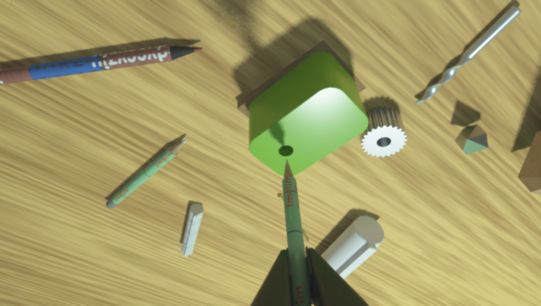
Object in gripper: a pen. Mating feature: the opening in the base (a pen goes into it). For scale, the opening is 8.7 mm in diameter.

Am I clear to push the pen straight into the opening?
Yes. It's lined up and straight, so push it straight in.

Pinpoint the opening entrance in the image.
(286, 150)

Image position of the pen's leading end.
(286, 159)

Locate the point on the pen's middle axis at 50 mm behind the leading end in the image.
(294, 233)

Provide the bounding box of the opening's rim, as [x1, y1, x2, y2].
[278, 145, 293, 156]

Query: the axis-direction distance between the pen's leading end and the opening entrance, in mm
7 mm

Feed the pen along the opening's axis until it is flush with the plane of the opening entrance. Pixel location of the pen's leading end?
(285, 151)
